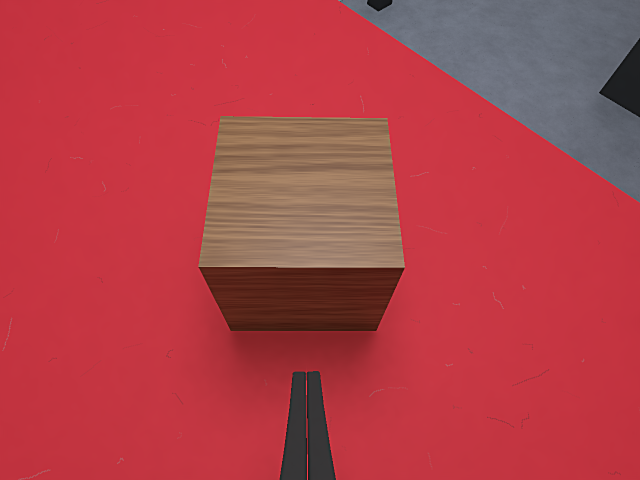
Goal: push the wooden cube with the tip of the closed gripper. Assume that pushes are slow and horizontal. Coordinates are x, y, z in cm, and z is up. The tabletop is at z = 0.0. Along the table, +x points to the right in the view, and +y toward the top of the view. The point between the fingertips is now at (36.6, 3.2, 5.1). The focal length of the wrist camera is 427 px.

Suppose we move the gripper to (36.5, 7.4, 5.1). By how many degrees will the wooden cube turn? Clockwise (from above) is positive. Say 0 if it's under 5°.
0
